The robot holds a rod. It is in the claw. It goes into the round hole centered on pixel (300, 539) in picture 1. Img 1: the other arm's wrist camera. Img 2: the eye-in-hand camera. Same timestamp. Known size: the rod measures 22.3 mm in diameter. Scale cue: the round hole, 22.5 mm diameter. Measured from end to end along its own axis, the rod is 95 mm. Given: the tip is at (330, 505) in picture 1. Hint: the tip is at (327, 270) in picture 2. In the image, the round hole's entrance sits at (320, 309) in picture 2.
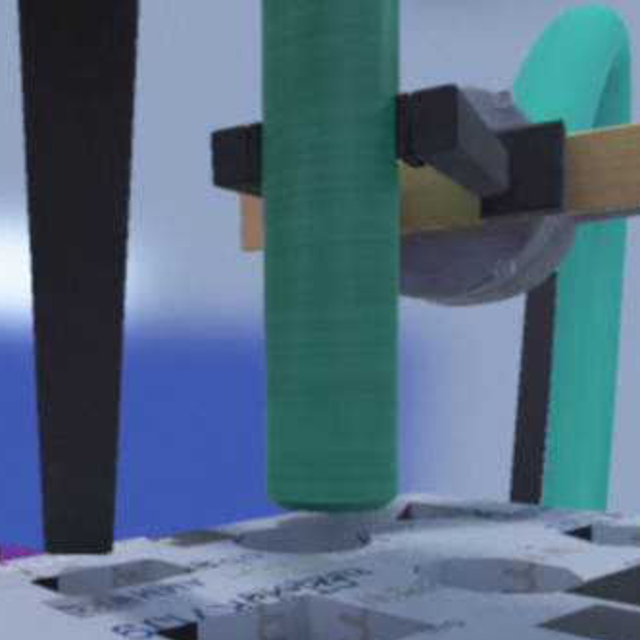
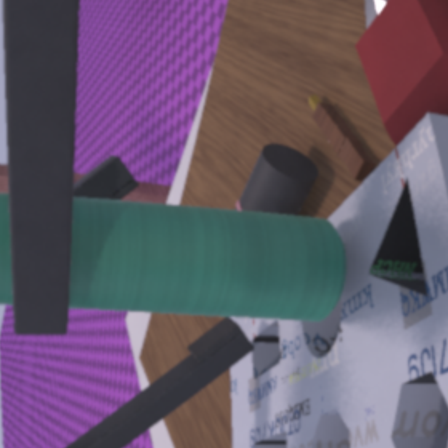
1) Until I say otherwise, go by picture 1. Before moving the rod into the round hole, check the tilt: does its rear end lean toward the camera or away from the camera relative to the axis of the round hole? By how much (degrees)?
away, 1 degree
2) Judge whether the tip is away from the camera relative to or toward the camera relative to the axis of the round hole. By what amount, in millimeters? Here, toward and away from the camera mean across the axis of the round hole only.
away, 12.4 mm
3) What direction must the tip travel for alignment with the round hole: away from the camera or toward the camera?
toward
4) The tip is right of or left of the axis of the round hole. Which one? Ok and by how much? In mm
right, 4.9 mm
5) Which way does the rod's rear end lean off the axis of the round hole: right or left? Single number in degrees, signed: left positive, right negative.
-1
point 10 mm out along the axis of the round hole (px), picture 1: (299, 478)
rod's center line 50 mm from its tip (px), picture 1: (329, 214)
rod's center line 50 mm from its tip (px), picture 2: (100, 254)
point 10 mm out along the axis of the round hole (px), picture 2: (281, 307)
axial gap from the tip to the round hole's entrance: 3.6 mm
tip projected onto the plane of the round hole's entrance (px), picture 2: (341, 271)
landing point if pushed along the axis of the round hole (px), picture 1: (330, 526)
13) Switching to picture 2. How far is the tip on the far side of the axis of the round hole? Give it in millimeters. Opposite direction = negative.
-10.0
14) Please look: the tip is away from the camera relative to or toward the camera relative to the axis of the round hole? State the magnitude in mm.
toward, 10.0 mm
